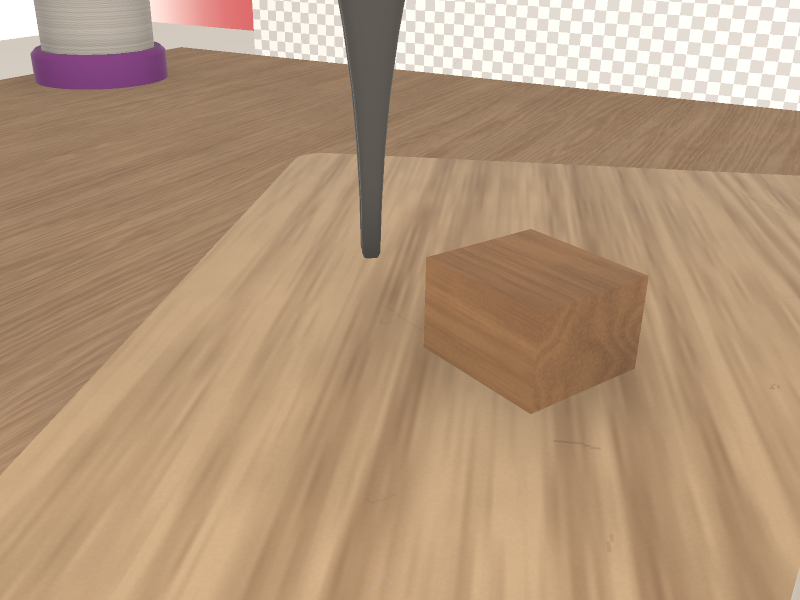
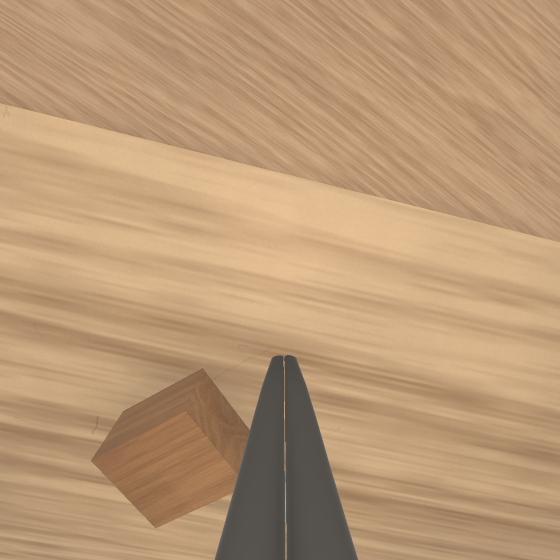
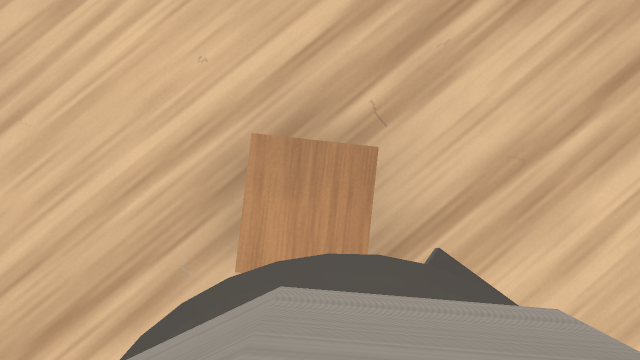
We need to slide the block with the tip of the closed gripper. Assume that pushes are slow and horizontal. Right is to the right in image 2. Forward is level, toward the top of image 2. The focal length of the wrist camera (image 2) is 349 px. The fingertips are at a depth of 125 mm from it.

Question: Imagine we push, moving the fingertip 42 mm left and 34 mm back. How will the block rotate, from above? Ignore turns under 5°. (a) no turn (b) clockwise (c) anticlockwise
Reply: c

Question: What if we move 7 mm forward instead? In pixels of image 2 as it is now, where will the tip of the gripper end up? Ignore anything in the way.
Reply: (284, 344)

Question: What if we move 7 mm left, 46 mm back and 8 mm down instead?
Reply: (266, 447)

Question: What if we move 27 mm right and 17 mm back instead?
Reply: (355, 400)

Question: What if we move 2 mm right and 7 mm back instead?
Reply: (288, 378)
